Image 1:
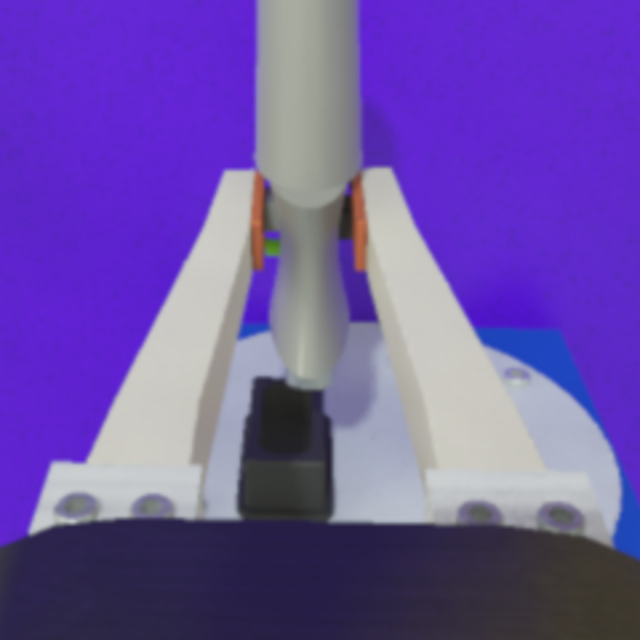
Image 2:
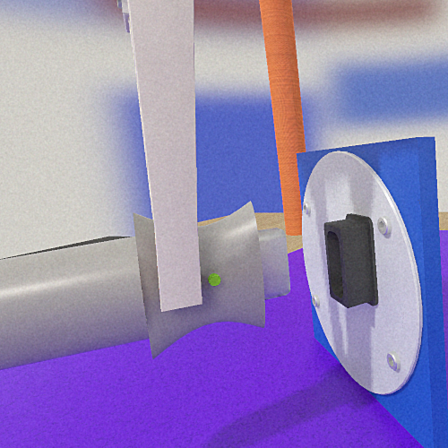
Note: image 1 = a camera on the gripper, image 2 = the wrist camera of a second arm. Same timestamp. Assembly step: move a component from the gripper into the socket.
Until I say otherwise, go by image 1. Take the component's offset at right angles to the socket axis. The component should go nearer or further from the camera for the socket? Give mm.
Further, 4 mm.

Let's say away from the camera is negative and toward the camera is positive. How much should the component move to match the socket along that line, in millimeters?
-4 mm

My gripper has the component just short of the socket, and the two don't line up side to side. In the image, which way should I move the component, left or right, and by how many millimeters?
Left, 5 mm

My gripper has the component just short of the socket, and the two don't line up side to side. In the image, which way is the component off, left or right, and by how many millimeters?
Right, 5 mm

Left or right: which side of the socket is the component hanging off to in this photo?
right
